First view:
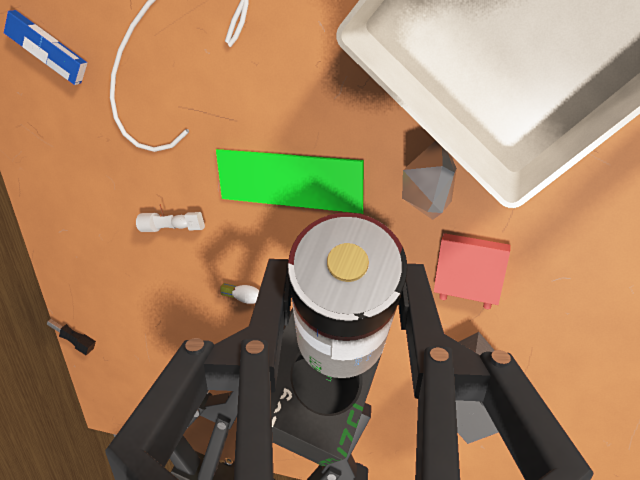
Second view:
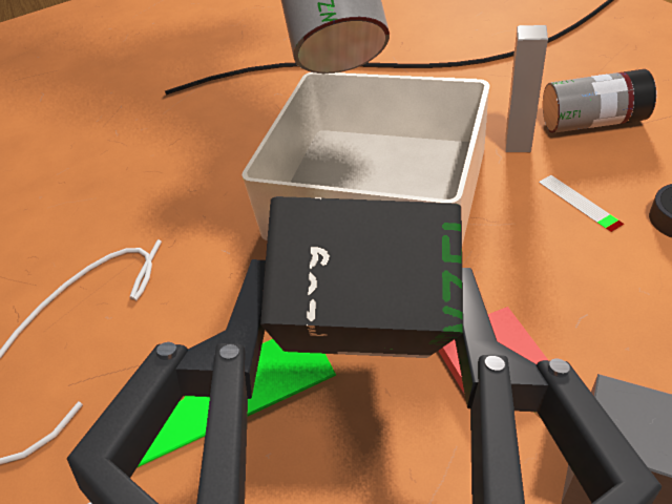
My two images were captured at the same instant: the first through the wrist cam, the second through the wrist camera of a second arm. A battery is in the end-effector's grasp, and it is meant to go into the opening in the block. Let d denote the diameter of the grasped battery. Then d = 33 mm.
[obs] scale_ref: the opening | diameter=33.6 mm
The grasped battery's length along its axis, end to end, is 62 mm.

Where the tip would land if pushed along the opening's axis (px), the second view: (333,231)
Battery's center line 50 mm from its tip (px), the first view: (346,279)
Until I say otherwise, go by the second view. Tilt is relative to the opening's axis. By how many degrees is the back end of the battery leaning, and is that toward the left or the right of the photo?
14°, toward the left.
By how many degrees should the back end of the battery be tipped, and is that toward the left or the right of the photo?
14°, toward the right.
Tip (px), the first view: (340,334)
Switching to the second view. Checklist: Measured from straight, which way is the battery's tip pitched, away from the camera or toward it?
The tip is pitched 5° away from the camera.
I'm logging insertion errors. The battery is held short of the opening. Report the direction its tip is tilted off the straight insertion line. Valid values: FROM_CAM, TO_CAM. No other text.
FROM_CAM
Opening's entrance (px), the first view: (326,377)
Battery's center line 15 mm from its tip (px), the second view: (332,8)
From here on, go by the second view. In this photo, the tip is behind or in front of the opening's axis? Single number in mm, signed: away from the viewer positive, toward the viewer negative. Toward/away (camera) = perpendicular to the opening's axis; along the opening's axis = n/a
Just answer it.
-4
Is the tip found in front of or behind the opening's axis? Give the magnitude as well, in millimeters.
In front, 4 mm
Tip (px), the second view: (341,48)
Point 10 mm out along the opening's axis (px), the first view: (332,372)
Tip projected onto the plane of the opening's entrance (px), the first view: (301,374)
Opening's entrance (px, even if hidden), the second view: (372,236)
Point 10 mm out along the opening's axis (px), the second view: (372,206)
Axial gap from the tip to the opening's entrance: 64 mm
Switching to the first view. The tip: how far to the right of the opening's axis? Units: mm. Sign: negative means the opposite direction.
-13
